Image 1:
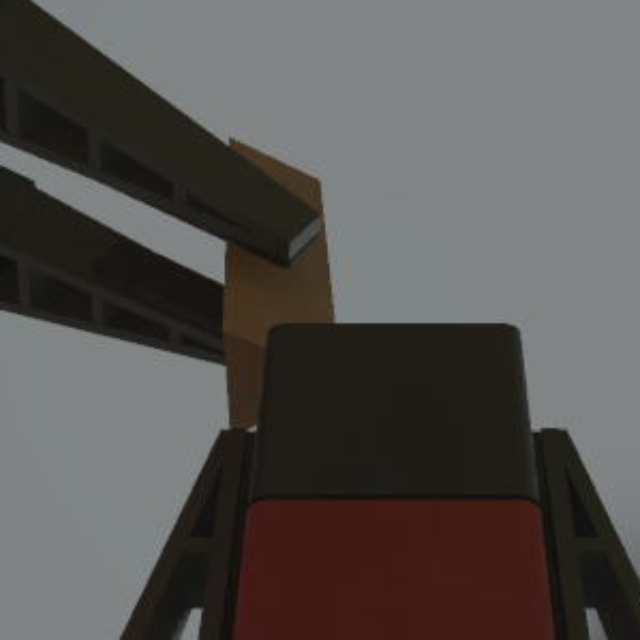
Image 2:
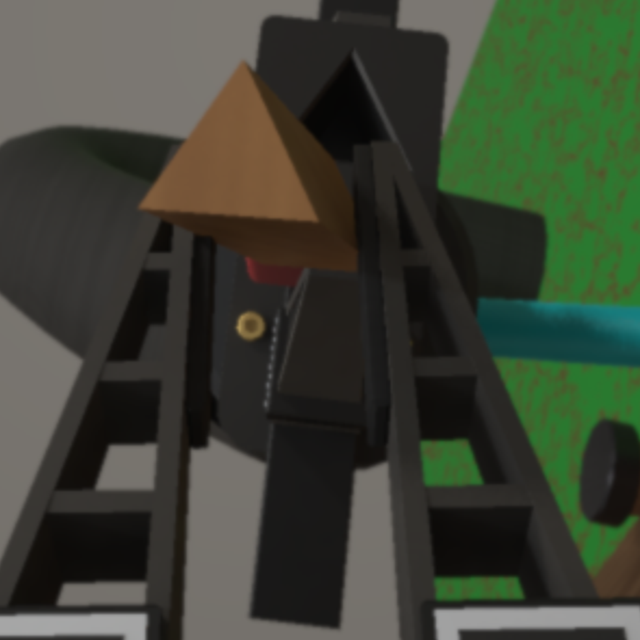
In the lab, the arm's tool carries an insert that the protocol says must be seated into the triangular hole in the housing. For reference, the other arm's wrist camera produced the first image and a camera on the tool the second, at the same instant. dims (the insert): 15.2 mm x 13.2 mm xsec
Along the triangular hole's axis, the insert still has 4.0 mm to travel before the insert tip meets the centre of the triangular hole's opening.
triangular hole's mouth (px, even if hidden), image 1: (393, 404)
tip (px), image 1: (265, 384)
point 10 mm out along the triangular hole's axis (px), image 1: (393, 343)
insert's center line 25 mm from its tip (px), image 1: (263, 275)
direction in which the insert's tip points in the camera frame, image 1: [0.09, 0.51, -0.86]
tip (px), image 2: (327, 232)
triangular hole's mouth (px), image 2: (345, 124)
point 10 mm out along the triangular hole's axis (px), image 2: (348, 101)
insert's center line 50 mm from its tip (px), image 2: (239, 166)
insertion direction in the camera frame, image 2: [0.00, 0.33, 0.94]
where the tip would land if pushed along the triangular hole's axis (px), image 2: (326, 238)
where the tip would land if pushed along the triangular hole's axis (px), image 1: (262, 409)
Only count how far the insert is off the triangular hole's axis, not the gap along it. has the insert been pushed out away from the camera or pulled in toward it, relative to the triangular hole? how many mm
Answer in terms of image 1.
pushed out away from the camera, 1.8 mm
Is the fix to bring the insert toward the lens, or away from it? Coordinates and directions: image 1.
Toward the lens, 1.8 mm.
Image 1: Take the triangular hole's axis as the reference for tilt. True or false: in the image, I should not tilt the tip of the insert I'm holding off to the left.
False
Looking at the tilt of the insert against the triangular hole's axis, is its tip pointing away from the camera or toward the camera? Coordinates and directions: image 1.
toward
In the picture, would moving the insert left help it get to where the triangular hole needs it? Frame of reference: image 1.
No
